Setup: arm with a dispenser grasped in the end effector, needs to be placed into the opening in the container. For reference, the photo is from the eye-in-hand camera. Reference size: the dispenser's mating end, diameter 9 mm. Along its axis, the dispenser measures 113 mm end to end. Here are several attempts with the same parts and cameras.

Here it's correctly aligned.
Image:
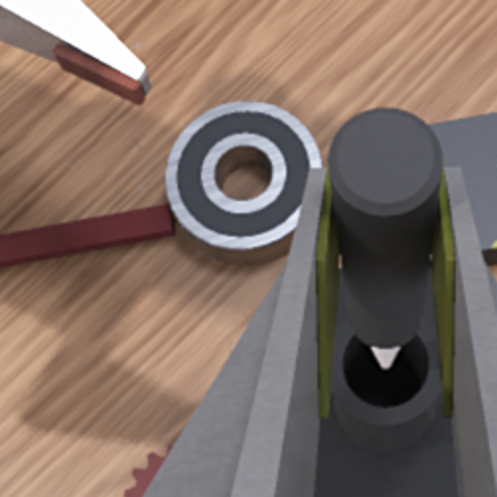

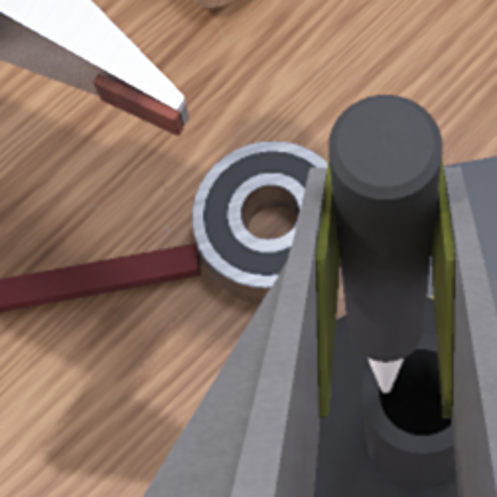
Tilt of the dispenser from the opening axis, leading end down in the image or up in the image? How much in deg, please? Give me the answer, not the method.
0°
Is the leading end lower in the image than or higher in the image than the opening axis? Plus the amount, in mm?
0.2 mm higher
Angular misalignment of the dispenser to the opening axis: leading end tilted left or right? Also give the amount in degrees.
0°
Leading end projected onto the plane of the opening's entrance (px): (385, 391)
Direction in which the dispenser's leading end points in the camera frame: [0.00, 0.44, 0.90]
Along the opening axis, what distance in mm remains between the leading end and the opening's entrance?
Can't tell exactly when looking along the axis: about 0 to 23 mm. A look from the side would settle it.

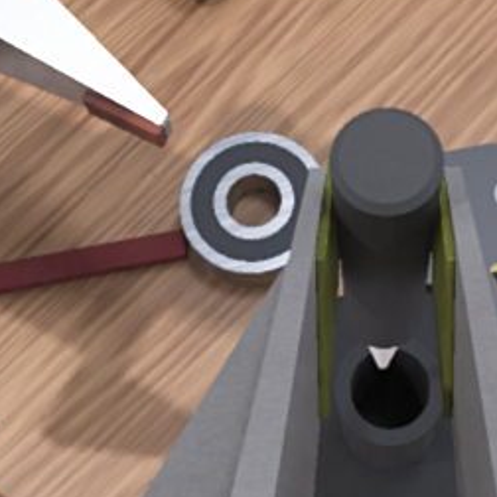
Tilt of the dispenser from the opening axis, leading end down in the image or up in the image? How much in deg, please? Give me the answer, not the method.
0°
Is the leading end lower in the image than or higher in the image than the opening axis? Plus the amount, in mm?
1.3 mm higher
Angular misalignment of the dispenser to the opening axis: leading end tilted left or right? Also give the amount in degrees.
0°
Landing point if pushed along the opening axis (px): (382, 381)
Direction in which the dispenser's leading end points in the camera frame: [-0.01, 0.39, 0.92]
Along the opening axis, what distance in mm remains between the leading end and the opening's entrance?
Can't tell exactly when looking along the axis: about 16 to 42 mm. A look from the side would settle it.
